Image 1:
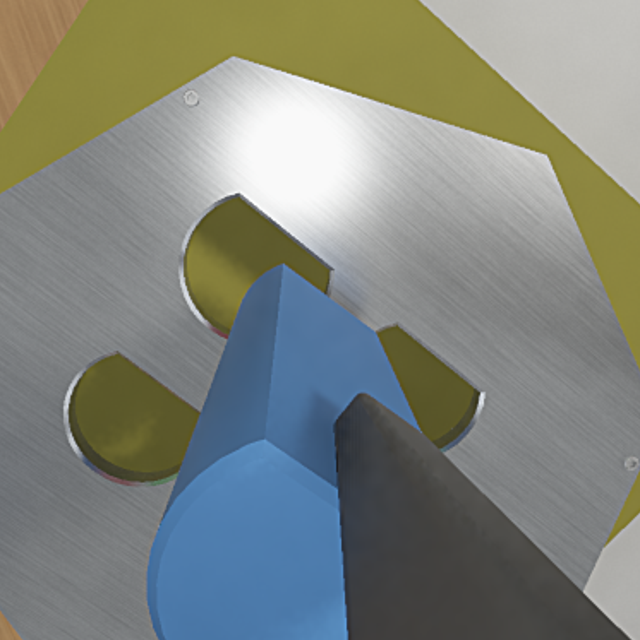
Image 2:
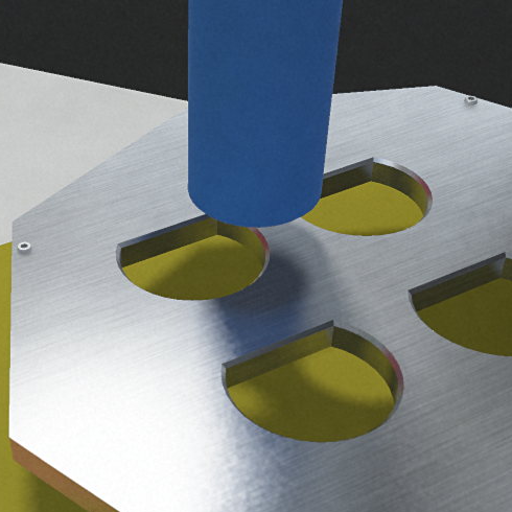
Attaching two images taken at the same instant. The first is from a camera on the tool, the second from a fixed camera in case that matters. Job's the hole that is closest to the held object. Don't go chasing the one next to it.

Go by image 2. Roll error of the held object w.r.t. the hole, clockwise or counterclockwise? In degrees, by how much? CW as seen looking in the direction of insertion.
Counterclockwise, 2°
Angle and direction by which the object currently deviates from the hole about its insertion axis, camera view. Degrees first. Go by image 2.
2° counterclockwise
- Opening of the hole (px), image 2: (192,251)
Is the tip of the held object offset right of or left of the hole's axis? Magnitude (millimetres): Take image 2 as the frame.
Right, 15.5 mm
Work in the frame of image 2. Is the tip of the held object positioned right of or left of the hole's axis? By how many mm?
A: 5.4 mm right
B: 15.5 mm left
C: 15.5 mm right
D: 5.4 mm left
C
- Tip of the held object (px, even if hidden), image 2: (253,191)
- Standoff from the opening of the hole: 13.7 mm
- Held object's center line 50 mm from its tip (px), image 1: (309,394)
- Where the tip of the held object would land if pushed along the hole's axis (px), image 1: (304,316)
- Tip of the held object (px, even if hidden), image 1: (305,328)
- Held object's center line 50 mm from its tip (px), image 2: (264,5)
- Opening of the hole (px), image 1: (256,270)
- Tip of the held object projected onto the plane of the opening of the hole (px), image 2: (251,234)
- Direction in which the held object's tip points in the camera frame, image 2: [0.06, 0.75, 0.66]
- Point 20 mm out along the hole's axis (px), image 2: (192,187)
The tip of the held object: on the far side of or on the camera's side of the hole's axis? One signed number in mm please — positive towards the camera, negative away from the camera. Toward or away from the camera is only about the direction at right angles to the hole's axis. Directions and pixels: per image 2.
-8.0
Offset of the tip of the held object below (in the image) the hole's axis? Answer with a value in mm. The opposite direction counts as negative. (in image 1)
12.1
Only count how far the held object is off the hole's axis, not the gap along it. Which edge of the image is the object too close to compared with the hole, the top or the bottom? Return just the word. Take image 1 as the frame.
bottom
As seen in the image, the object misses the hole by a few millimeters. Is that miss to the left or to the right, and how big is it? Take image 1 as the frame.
To the right, 12.5 mm
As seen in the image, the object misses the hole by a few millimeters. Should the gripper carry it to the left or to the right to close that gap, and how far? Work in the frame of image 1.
To the left, 12.5 mm
